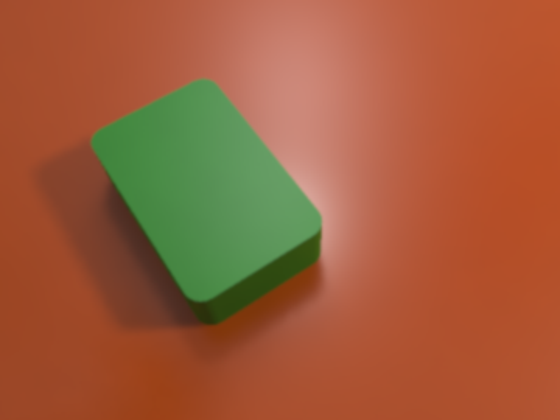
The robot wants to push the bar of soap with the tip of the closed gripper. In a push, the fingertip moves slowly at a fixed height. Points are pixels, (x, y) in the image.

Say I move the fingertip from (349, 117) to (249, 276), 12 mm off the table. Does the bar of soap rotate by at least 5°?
Yes.
